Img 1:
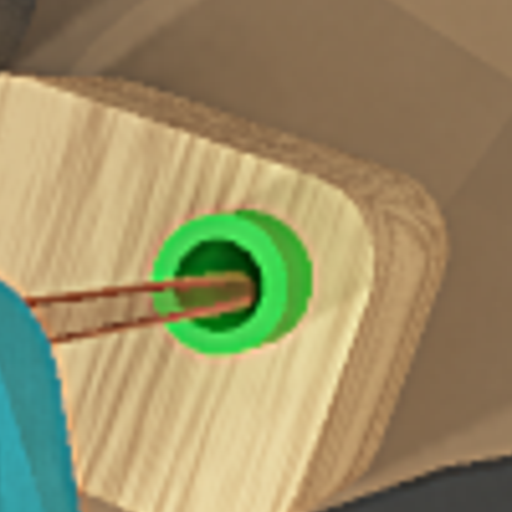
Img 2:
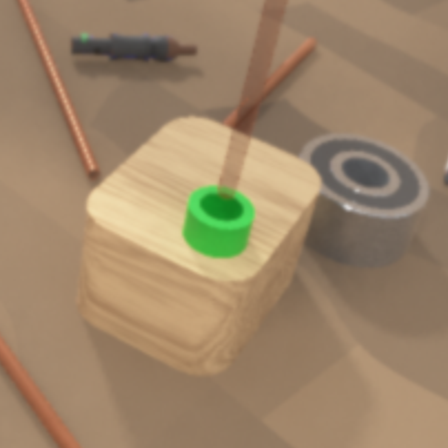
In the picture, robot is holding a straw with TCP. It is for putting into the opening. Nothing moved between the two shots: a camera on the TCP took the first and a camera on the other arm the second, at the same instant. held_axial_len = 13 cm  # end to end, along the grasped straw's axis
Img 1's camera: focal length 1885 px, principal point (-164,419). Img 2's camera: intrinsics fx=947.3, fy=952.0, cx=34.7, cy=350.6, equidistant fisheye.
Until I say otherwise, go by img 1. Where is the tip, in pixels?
(234,290)

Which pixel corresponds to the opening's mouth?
(217,285)

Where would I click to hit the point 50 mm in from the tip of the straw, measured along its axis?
(61,318)

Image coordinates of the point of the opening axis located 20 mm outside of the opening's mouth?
(149,300)

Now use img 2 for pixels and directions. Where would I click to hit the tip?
(226,191)

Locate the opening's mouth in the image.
(221,206)

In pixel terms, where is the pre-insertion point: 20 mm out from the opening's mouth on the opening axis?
(237,136)

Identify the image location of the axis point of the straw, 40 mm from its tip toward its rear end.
(265,41)

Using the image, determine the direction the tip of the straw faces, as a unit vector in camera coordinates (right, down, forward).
[-0.07, 0.63, 0.78]

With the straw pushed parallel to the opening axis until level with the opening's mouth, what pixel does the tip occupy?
(219,219)

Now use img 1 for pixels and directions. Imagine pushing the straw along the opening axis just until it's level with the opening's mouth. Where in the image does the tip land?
(260,285)

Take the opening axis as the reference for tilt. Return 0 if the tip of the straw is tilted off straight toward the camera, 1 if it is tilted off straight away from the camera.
1

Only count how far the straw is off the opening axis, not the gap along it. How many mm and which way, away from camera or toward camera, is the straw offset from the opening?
5 mm toward the camera.

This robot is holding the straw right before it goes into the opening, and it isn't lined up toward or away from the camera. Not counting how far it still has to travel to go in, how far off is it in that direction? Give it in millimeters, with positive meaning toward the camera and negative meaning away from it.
+5 mm

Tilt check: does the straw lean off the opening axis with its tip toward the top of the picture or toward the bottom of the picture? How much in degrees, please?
Down, 1.2°
